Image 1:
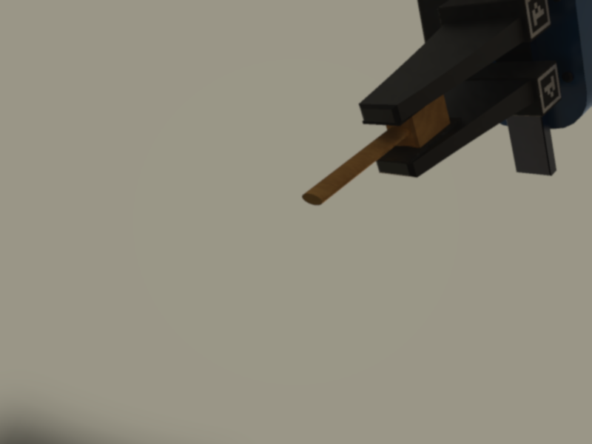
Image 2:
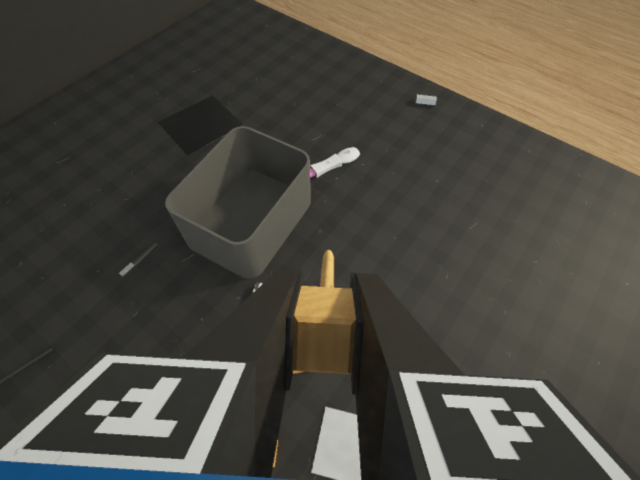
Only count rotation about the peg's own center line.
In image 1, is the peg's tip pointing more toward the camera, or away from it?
toward
